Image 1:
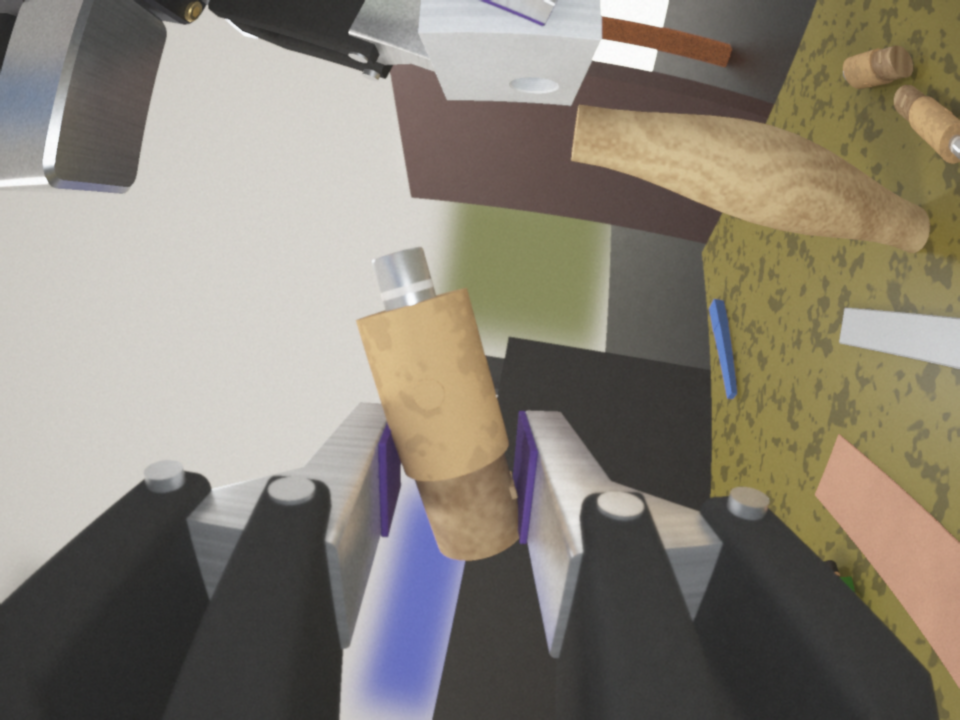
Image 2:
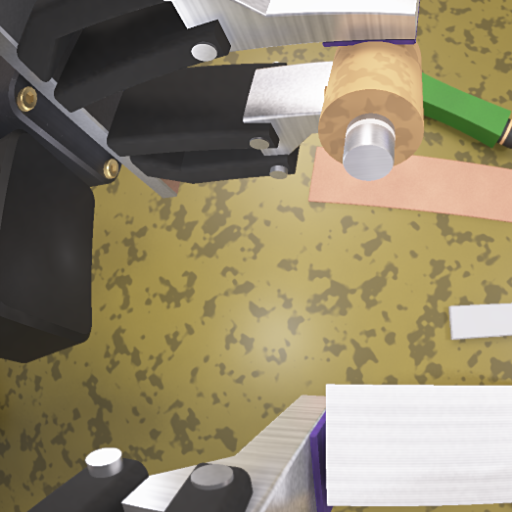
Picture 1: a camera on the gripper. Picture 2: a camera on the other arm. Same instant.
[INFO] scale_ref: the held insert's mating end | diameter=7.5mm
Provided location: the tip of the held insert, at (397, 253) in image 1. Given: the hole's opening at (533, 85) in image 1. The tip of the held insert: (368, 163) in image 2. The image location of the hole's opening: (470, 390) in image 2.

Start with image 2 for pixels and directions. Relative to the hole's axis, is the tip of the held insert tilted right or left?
Right

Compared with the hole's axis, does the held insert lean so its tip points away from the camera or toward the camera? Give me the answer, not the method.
Toward

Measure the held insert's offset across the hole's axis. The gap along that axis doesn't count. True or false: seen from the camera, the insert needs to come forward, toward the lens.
False

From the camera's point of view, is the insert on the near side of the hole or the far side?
The near side.

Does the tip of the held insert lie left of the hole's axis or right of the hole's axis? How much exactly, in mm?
Left, 16.3 mm
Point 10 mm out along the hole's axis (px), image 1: (532, 138)
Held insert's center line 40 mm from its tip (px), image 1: (472, 508)
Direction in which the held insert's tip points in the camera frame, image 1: [-0.26, -0.95, -0.18]
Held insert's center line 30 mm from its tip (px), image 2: (377, 61)
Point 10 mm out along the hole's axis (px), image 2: (469, 332)
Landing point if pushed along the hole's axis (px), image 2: (357, 383)
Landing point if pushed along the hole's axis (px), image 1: (408, 45)

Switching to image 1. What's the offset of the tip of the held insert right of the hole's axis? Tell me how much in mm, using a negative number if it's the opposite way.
-20.0

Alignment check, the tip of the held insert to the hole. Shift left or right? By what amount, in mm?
Right, 20.0 mm

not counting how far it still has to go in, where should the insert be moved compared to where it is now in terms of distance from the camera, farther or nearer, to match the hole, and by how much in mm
farther, 16.0 mm

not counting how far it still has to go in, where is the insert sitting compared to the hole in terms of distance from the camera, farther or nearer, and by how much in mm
nearer, 16.0 mm
